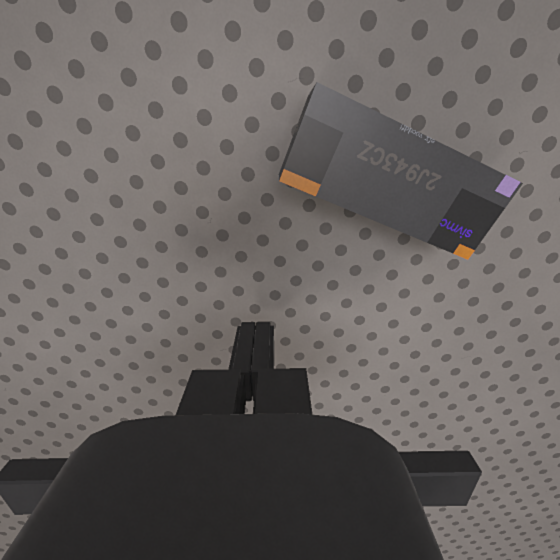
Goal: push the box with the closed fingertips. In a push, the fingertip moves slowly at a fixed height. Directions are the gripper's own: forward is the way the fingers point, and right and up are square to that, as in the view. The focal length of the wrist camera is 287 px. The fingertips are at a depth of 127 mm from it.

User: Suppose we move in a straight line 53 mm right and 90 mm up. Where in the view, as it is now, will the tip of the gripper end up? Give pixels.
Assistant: [413, 93]

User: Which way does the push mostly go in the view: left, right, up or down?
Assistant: up

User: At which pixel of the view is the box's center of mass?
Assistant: [388, 178]

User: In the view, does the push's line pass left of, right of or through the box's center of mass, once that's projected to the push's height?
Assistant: Left of it

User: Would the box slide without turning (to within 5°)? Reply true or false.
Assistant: false

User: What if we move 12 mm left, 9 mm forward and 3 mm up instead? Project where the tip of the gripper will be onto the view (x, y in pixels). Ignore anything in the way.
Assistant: [231, 318]

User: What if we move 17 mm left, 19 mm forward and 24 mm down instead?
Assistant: [229, 351]
